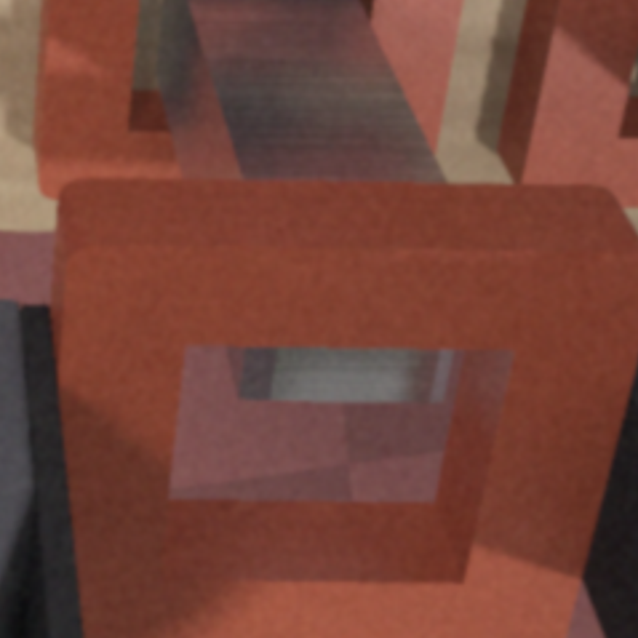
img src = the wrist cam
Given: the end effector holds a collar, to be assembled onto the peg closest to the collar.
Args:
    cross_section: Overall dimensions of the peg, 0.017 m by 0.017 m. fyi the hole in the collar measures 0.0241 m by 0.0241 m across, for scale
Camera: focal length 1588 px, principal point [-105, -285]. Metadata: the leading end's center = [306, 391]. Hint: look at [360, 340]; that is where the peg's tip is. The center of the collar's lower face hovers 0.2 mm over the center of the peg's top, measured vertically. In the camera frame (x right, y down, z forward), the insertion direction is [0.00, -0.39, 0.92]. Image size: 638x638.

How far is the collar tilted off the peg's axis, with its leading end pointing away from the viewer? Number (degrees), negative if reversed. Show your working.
If it were straight, the collar would be seen about 47° from end-on
It's seen about 47° from end-on
Its back end leans 47 - 47 = 0°
Answer: 0
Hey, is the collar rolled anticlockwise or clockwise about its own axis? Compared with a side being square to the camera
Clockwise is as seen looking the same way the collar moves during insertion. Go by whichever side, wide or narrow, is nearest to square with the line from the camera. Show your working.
Across its leading end, its midline runs from [43, 387] to [569, 395]
Square to the camera, that would run from [53, 451] to [570, 328]
So it's rolled about 19° clockwise
Answer: Clockwise
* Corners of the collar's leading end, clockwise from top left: [58, 174], [620, 182], [524, 581], [30, 575]
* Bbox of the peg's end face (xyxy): [270, 274, 454, 402]
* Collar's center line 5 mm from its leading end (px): [321, 441]
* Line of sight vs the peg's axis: 46°
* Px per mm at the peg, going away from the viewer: 9.6
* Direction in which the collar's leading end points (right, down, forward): [0.00, -0.39, 0.92]
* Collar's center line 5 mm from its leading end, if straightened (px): [322, 441]
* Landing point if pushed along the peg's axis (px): [306, 389]
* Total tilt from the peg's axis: 0°
